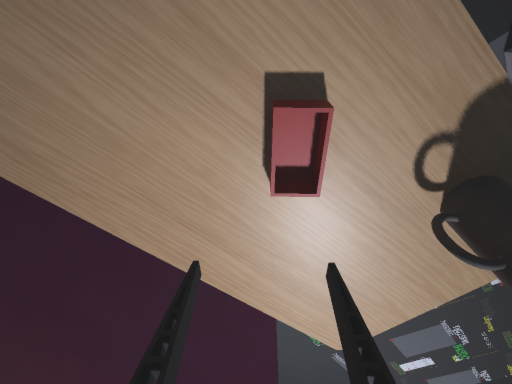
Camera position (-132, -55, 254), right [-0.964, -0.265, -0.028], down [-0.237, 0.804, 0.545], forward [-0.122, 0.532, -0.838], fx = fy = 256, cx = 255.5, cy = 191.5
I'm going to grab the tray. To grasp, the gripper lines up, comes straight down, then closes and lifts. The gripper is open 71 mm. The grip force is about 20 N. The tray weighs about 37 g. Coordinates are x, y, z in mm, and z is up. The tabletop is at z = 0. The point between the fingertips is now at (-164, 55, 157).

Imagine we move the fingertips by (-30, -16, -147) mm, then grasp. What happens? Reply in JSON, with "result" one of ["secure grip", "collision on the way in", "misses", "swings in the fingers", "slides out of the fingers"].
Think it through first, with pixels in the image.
Open fingertips: (261, 150) and (330, 150)
Their height above the table: 11 mm
Way in: clear.
The fingers overlap it by 16 mm from their tips.
Width at the pads: 51 mm
Once gripped, the pads press on it head-on.
Weight: about 37 g
Center of mass: (297, 149), 2 mm horizontally from the middle of where it's gripped
The pads can hold that.
Answer: {"result": "secure grip"}

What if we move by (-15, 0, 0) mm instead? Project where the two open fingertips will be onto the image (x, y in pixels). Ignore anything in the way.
(225, 272) and (351, 274)

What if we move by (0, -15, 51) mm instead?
(177, 350) and (372, 355)
